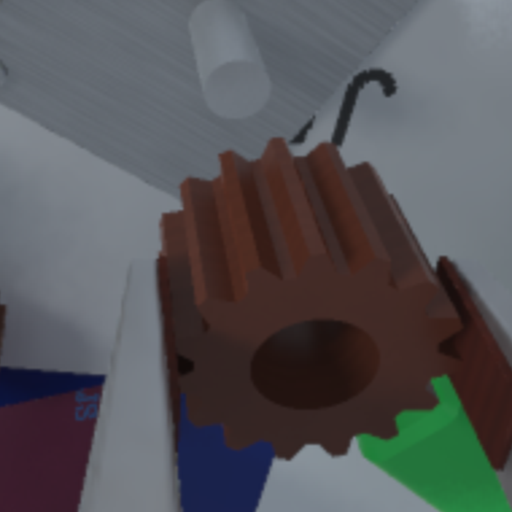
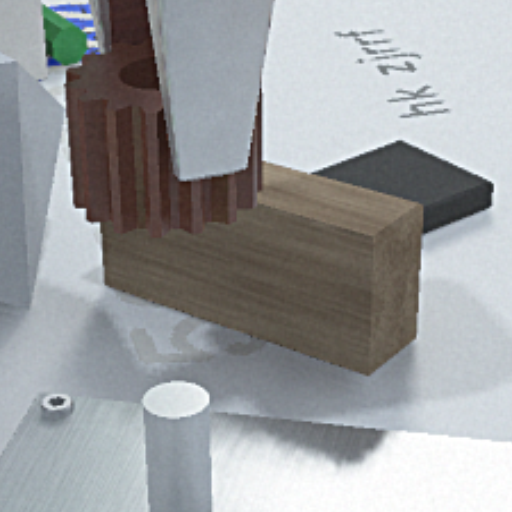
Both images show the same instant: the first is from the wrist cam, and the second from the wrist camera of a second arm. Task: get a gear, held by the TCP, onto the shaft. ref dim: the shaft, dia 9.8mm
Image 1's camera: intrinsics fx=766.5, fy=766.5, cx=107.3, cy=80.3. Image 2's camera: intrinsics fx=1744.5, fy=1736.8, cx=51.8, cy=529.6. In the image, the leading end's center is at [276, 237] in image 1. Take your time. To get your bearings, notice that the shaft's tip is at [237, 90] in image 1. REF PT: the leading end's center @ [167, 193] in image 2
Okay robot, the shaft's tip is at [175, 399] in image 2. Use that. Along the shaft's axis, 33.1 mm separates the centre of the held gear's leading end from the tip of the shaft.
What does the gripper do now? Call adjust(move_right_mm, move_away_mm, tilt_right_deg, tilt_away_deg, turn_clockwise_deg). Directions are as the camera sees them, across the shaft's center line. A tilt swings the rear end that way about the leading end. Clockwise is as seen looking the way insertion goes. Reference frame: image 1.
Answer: adjust(0.4, 0.3, 0, 0, 0)
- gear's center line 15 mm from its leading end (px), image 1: [308, 346]
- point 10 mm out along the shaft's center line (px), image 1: [247, 126]
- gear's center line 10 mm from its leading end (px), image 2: [164, 124]
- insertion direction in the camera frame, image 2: [0.08, 0.80, 0.60]
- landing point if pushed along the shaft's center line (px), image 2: [175, 397]
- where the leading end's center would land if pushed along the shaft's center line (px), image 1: [233, 89]
